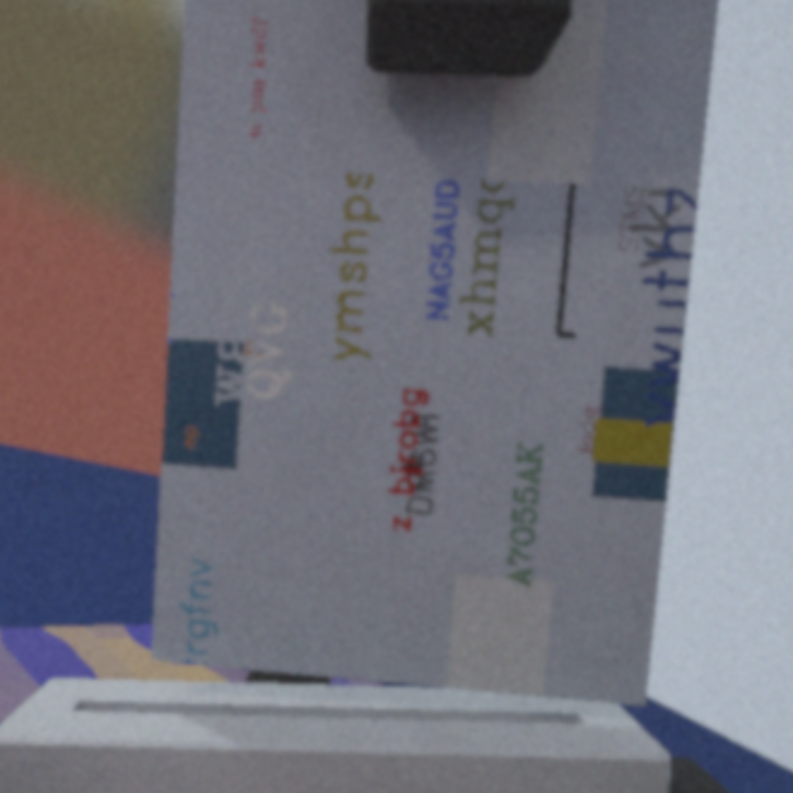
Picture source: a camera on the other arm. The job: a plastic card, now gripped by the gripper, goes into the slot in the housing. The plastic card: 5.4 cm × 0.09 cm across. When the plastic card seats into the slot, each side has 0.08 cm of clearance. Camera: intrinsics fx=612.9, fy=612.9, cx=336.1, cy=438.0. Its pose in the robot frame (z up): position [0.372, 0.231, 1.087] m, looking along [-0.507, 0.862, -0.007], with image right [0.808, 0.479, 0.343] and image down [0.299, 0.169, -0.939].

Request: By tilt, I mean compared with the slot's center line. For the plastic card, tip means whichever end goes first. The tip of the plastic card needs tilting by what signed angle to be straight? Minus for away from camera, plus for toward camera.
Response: +2°

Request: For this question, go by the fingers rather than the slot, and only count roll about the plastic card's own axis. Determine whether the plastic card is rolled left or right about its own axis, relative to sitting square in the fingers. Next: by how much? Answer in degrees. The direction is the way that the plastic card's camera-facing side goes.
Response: 3° left

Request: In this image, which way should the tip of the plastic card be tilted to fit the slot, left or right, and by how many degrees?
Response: Right, 3 degrees

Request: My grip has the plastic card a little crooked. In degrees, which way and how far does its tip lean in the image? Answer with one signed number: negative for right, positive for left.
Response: 3°
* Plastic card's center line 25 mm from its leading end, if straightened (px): (399, 455)

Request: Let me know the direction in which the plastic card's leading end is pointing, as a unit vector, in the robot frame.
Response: [0.21, 0.19, -0.96]

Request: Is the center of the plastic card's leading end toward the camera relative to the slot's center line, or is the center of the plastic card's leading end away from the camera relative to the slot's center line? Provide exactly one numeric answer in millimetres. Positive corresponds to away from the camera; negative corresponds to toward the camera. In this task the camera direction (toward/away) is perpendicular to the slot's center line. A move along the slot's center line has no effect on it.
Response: 0.6
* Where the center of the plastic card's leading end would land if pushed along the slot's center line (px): (392, 712)
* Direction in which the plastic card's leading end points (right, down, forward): [-0.07, 1.00, 0.06]

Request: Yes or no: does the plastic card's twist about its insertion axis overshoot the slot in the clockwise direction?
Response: Yes

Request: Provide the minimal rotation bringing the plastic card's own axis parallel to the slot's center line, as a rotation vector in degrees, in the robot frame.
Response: [-1, -3, -1]
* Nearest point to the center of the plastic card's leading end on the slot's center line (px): (329, 681)
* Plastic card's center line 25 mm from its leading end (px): (410, 456)
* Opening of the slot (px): (328, 712)
